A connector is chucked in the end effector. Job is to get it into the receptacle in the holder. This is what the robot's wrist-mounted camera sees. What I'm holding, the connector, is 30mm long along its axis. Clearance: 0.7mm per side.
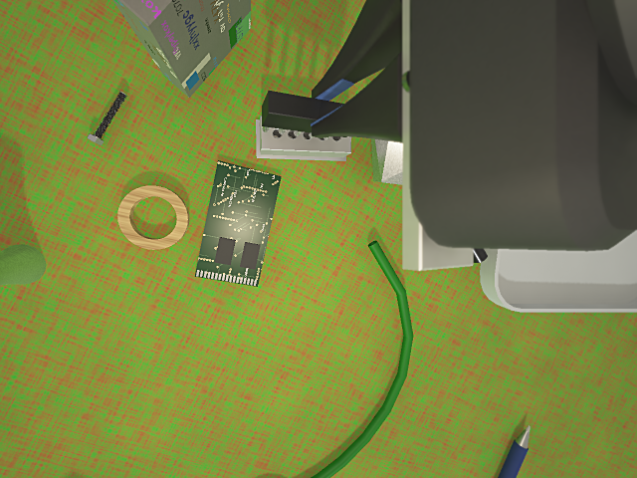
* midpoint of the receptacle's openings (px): (307, 134)
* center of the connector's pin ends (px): (296, 133)
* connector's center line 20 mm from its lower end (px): (309, 118)
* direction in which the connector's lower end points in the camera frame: [-0.35, 0.00, 0.94]
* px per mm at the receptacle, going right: 1.9
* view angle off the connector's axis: 25.3°
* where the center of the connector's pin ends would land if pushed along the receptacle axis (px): (295, 135)
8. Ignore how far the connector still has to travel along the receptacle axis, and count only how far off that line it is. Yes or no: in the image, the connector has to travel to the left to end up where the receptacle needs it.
No
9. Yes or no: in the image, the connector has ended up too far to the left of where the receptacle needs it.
Yes
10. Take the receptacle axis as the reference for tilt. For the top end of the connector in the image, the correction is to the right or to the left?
left
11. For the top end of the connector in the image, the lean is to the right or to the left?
right
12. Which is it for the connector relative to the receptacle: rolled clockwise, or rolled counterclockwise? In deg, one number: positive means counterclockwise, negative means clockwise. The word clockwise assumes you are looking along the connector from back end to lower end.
-1.8
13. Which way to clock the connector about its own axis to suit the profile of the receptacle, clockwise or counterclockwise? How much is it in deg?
1.8° counterclockwise
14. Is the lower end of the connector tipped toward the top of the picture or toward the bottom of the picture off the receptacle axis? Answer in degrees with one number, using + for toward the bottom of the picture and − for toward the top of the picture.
+5.8
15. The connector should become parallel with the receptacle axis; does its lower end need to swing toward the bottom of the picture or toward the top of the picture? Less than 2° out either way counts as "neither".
up
